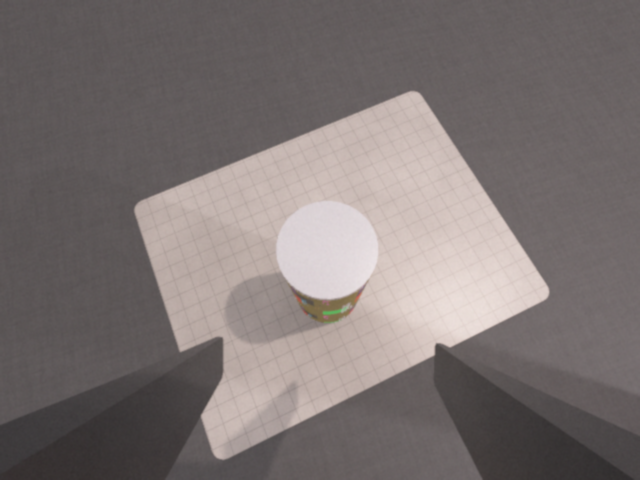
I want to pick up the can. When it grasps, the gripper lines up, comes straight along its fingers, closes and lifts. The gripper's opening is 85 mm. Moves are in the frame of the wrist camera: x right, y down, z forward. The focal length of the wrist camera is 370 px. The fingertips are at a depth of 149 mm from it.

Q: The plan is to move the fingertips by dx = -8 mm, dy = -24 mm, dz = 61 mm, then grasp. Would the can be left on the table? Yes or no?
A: No

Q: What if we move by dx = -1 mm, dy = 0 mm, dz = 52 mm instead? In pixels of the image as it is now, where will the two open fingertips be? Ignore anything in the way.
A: (246, 326) and (402, 330)

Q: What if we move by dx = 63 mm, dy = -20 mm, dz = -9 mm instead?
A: (381, 311) and (607, 317)
